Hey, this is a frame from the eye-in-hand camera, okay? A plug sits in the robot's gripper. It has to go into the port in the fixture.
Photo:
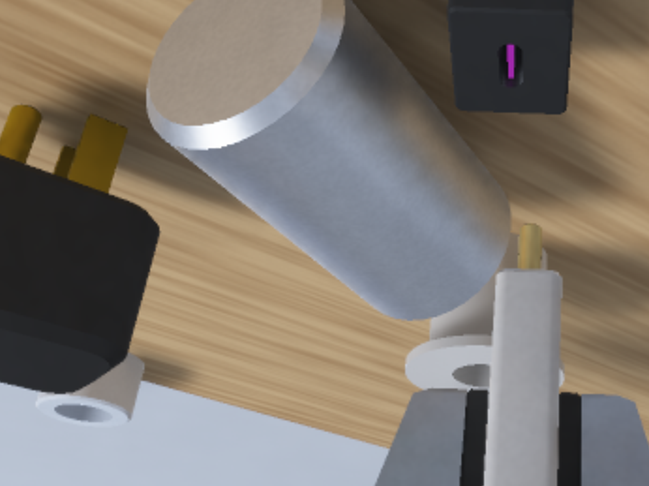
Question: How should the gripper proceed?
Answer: Shift the plug 3 mm left and 2 mm away from the camera. Then push it straight in.

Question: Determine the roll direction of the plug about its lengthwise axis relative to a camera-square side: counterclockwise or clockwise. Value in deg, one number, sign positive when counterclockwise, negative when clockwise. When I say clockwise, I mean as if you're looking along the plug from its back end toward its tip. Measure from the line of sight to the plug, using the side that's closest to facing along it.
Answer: 0

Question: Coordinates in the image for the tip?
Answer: (530, 240)

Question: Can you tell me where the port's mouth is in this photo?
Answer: (510, 66)

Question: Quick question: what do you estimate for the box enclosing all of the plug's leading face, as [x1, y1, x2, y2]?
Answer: [519, 222, 542, 257]

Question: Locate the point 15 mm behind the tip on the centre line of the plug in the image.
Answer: (525, 369)

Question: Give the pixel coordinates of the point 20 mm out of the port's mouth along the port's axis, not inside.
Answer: (502, 202)

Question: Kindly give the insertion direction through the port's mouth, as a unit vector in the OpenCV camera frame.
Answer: [0.03, -0.84, 0.54]

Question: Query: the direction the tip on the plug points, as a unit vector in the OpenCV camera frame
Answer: [0.03, -0.85, 0.53]

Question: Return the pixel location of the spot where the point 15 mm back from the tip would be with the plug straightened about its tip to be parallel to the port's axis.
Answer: (525, 369)

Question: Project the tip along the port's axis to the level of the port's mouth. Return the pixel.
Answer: (537, 59)

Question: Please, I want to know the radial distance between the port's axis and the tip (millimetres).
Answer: 4
